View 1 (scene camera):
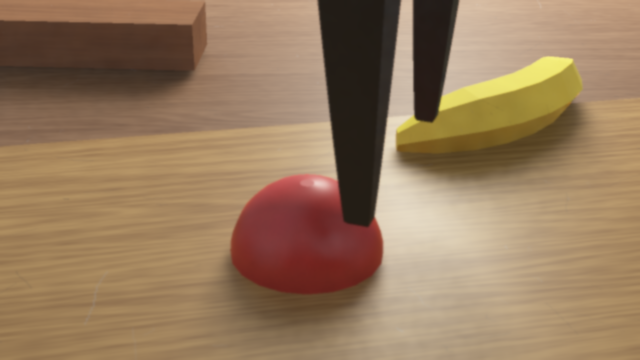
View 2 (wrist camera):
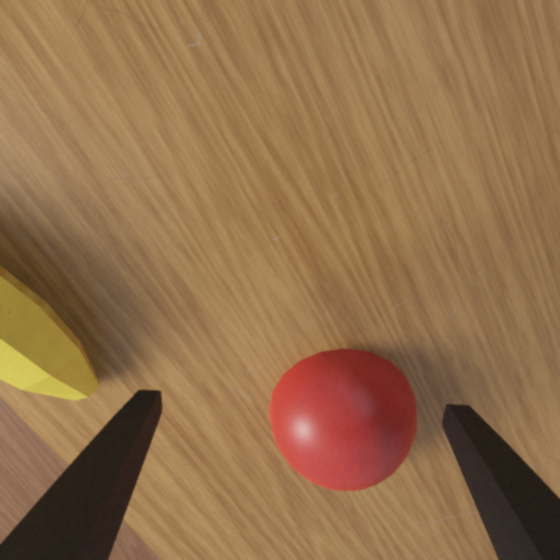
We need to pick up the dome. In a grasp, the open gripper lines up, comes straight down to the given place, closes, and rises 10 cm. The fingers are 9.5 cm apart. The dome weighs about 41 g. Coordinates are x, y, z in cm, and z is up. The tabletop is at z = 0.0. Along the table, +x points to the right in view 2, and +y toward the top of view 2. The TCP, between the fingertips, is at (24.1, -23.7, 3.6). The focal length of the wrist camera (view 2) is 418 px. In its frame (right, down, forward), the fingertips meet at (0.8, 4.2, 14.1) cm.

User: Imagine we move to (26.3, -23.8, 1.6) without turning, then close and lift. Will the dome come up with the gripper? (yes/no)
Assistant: no

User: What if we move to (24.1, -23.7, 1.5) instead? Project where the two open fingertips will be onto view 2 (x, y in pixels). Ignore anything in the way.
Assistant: (177, 362) and (424, 374)

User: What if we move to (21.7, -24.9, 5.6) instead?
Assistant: (70, 474) and (380, 488)

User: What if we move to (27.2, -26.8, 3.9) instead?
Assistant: (254, 476) and (519, 488)

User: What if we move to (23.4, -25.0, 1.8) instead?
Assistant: (160, 396) and (403, 408)
